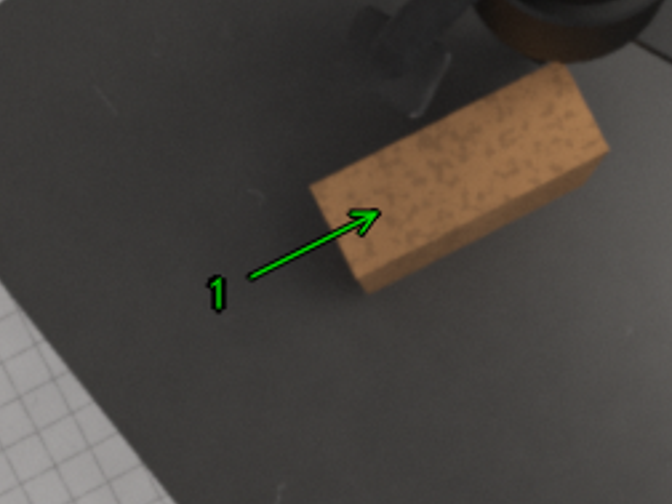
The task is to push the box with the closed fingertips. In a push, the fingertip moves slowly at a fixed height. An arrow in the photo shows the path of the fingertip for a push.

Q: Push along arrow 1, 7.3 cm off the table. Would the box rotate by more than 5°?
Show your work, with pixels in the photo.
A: The push goes from [251, 276] to [375, 213].
In the photo, it goes mostly right.
The center of mass is at [457, 185]. Projected to the push's height, it's at [459, 172].
The push's line passes through the center of mass.
Pushing right, through the center of mass, slides it with almost no turn.
Answer: No
